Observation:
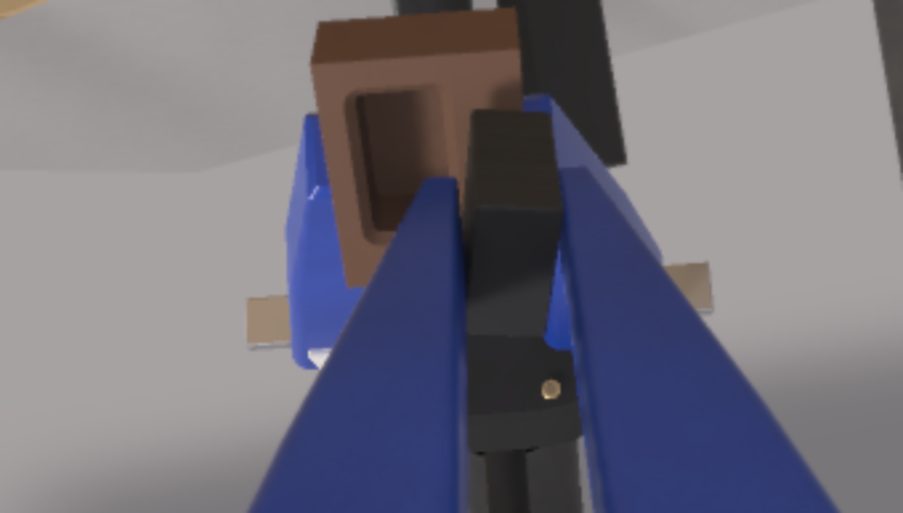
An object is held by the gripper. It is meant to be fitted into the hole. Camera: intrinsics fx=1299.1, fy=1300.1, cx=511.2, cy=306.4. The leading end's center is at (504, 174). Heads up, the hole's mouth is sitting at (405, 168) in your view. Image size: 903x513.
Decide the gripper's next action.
Tilt the object's back end 6 degrees nearer to the camera, pivoting on its leading end. Twist it 8 degrees anticlockwise, as seen from its back end. Move the object 15.7 mm to the left. Then guide it straight in.
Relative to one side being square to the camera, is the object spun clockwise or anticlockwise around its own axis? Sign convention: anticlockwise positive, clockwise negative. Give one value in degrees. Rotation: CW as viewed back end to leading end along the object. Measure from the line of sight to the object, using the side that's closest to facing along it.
-8
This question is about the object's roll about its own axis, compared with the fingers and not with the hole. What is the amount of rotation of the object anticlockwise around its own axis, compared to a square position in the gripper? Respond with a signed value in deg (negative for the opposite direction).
-8
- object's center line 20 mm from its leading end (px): (510, 254)
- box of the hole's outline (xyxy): [353, 93, 454, 238]
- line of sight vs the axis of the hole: 30 degrees
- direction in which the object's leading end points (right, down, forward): [-0.05, -0.67, 0.74]
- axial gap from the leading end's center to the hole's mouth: 2.5 mm
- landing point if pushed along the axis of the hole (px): (504, 166)
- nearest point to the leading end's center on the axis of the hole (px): (405, 176)
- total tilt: 6 degrees
